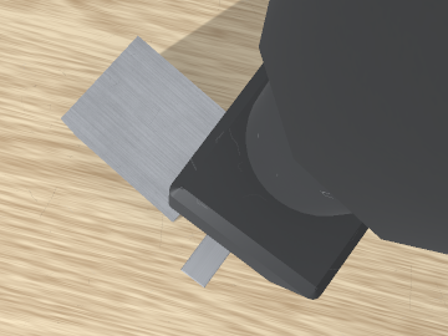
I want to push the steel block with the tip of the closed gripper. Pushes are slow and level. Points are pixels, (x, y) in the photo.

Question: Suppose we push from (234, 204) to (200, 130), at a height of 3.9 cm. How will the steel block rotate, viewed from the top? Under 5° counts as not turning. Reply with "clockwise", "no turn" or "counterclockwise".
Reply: counterclockwise
